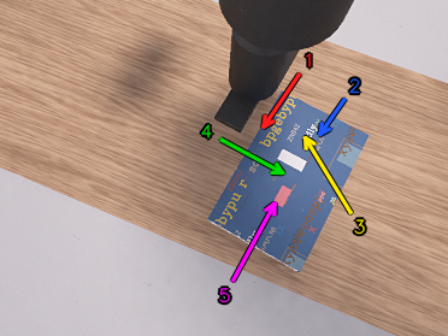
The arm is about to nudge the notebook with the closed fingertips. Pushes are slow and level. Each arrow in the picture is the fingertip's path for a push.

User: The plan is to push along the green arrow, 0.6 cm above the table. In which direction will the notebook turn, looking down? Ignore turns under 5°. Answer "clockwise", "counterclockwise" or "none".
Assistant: none
